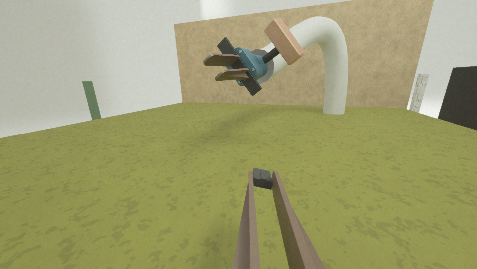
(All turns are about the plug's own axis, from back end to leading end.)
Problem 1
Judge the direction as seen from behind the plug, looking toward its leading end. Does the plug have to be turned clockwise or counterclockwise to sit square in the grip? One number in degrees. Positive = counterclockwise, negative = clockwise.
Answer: 13.8

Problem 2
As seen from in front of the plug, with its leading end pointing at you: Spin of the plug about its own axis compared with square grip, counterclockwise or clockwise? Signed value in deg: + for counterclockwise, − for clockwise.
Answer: 13.8

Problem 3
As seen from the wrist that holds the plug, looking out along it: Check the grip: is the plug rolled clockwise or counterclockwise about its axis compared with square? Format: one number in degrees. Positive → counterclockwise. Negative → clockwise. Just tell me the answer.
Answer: -13.8
